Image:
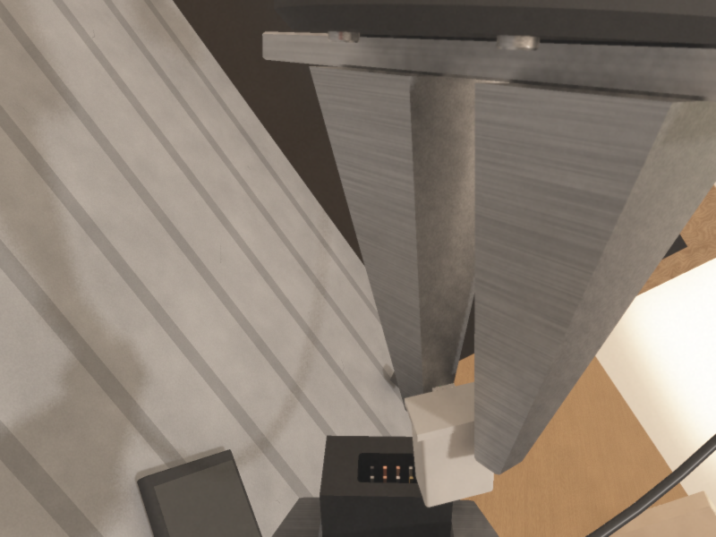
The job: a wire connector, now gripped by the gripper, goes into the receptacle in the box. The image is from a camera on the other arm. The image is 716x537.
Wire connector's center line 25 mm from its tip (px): [452, 407]

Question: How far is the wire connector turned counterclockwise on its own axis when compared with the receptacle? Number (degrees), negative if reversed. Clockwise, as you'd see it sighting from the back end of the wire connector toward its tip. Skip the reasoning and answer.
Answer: 13

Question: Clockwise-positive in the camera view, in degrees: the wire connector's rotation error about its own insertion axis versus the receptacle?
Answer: -13°

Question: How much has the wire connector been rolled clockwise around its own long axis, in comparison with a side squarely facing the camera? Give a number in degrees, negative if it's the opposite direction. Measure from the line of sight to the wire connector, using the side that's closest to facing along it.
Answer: -18
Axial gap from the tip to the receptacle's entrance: 0.0031 m
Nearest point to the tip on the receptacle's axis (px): [391, 457]

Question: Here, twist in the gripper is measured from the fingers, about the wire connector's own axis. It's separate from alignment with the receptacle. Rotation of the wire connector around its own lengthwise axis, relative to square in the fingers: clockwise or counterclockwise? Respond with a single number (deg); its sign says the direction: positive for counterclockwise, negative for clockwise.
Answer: -28

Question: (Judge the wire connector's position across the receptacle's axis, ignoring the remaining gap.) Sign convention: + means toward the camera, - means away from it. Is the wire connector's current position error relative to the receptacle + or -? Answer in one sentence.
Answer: The error is +.

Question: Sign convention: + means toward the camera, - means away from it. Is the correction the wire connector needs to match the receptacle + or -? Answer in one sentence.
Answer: The correction is -.

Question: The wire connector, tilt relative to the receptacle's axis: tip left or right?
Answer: Right

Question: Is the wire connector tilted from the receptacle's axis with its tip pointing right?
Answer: Yes
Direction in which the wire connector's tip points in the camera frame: [0.11, 0.79, 0.61]
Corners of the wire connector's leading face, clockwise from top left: [414, 474], [479, 458], [494, 491], [426, 508]

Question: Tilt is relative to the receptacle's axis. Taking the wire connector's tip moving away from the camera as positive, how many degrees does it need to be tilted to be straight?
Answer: -10°
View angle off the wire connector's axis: 33°
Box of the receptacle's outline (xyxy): [357, 452, 426, 483]
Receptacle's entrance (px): [391, 467]
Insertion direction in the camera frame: [0.02, 0.89, 0.46]
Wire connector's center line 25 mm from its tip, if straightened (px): [460, 391]
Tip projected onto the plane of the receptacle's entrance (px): [453, 492]
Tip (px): [453, 482]
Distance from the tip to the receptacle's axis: 0.0151 m
